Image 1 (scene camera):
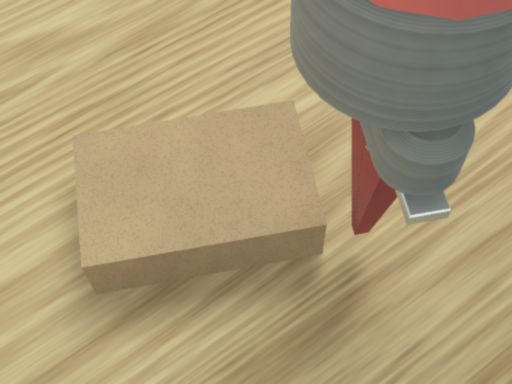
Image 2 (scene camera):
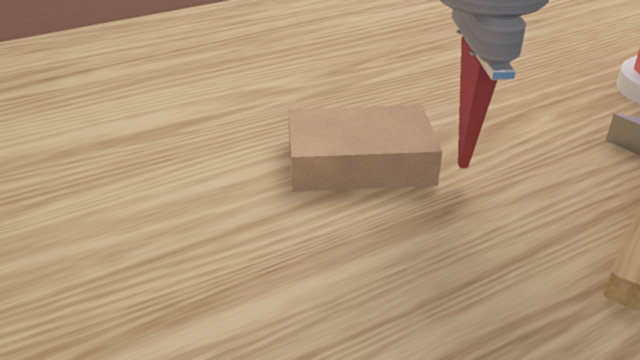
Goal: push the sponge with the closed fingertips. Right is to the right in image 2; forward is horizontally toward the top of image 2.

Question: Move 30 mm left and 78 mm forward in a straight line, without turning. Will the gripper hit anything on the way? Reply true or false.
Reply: true
